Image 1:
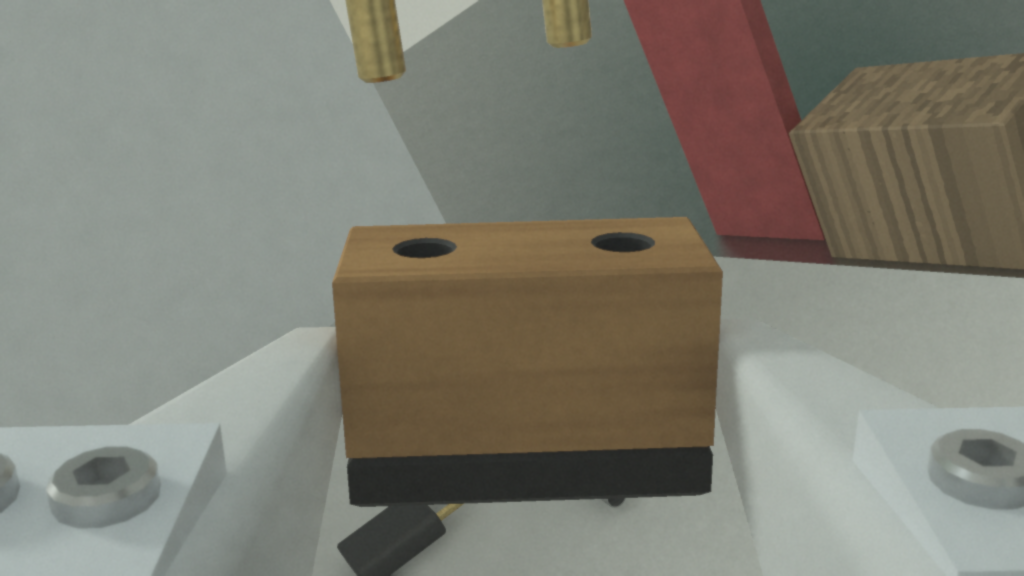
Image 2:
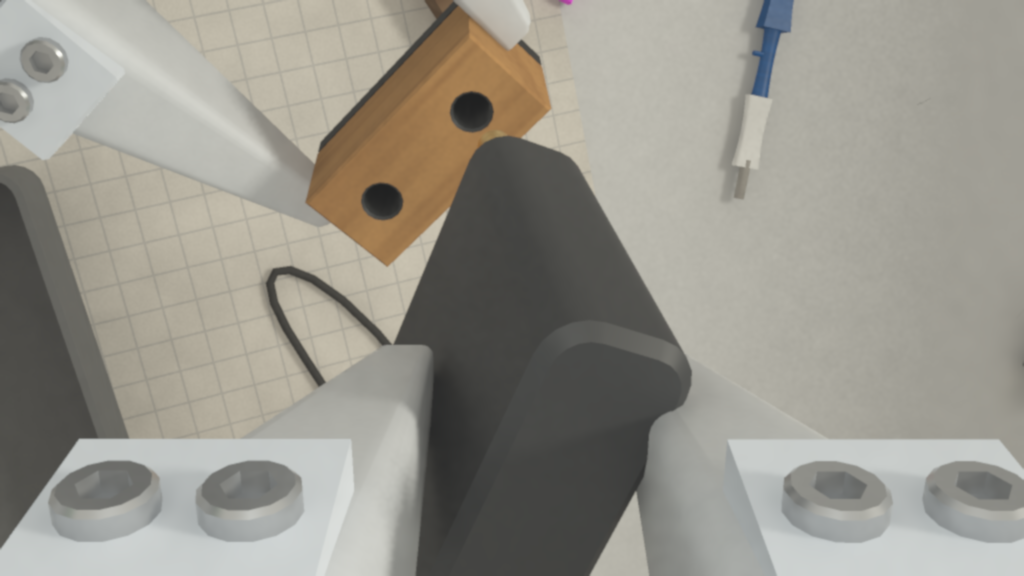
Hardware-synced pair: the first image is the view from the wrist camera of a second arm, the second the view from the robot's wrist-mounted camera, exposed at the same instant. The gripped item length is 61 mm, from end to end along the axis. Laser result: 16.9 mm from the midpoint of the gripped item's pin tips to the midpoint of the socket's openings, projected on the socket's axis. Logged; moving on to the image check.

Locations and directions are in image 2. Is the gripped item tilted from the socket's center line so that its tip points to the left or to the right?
Left
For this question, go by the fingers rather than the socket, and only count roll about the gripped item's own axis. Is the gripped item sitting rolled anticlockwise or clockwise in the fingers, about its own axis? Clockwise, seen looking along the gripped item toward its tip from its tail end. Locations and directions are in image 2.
Clockwise
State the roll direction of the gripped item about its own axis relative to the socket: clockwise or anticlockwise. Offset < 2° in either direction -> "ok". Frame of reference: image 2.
Anticlockwise
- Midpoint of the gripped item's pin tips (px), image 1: (479, 61)
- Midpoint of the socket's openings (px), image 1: (523, 244)
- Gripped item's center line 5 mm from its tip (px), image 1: (472, 7)
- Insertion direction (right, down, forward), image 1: [0.02, 0.94, 0.35]
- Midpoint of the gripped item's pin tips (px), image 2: (466, 210)
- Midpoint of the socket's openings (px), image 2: (426, 157)
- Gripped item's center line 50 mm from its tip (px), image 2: (529, 429)
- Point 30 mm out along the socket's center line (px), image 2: (422, 259)
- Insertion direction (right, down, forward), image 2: [-0.05, -0.51, 0.86]
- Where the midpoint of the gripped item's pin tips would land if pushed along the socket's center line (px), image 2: (464, 157)
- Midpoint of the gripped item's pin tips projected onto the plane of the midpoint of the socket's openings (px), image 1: (484, 233)
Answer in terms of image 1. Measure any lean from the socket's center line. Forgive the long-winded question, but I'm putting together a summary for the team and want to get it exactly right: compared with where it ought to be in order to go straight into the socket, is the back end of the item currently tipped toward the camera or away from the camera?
Away
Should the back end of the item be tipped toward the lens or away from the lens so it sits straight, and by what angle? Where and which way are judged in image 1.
Toward the lens, 2°
